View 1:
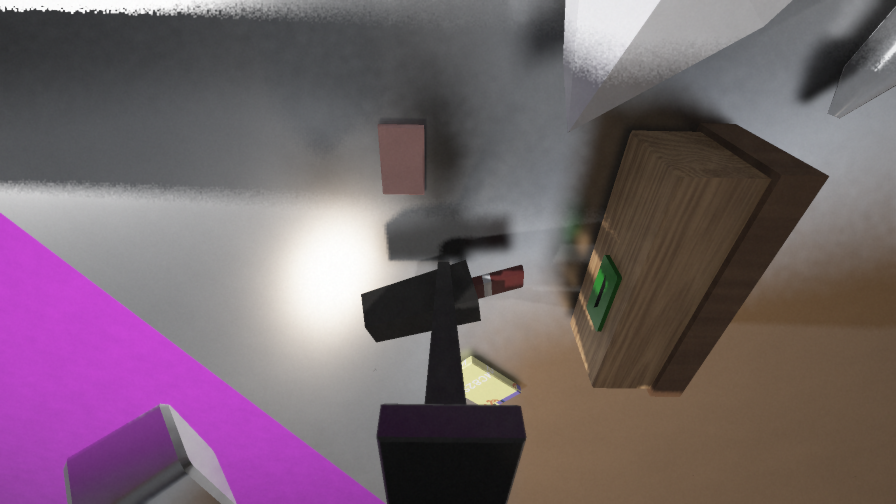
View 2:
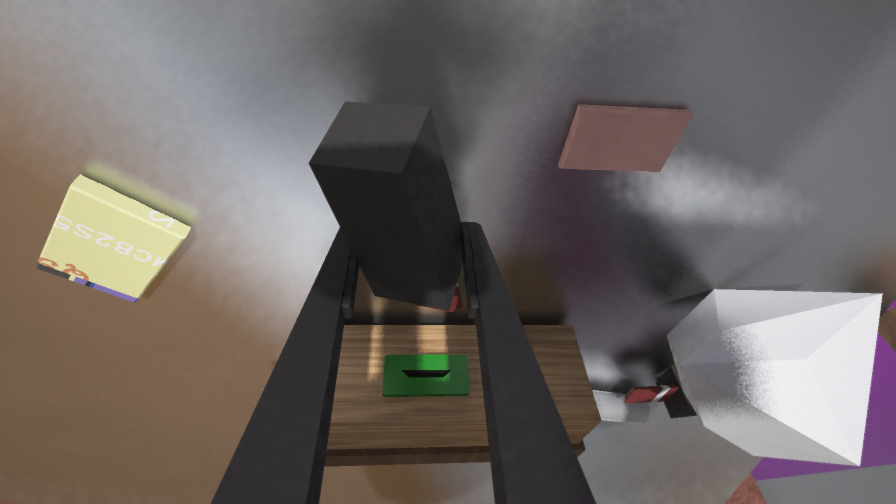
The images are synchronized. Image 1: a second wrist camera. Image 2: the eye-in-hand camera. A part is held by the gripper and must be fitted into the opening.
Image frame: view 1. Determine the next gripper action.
Swing the part's tail end 16° toward the top of the picture, pivoting on its tip. Turn it 18° anticlockwise, as seen from its tail end. Move the part 6 mm toward the bottom of the picture and 5 mm nearer to the camera. Then slide it straight in.
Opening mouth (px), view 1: [600, 294]
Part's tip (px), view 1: [522, 277]
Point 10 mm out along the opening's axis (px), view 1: [575, 293]
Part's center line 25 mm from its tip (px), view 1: [464, 293]
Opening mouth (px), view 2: [426, 373]
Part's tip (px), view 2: [434, 305]
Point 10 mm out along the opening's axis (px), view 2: [427, 359]
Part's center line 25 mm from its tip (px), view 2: [419, 262]
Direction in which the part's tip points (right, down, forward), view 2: [0.14, 0.52, 0.84]
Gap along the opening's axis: 30 mm
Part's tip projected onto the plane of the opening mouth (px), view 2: [430, 353]
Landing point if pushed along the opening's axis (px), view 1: [595, 278]
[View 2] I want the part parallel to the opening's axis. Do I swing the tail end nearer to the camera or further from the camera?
Further
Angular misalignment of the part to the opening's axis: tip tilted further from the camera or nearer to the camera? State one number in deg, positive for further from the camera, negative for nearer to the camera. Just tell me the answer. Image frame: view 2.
11
